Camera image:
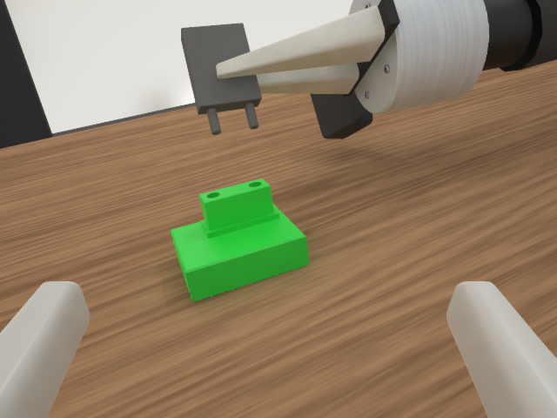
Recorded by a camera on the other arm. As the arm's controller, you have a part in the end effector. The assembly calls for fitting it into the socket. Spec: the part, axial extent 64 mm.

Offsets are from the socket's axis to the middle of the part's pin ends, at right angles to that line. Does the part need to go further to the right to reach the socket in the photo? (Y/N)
N
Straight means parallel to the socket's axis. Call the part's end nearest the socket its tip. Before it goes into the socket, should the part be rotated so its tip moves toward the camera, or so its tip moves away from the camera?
It should be rotated so its tip moves away from the camera.
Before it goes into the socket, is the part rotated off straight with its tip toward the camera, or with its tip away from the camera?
It's rotated with its tip toward the camera.
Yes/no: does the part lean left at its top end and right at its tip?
yes
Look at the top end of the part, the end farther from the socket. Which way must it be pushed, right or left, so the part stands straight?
Right
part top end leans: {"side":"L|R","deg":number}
{"side":"L","deg":3}
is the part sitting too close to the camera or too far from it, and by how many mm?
too far from the camera, 39 mm
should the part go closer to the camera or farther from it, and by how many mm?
closer to the camera, 39 mm
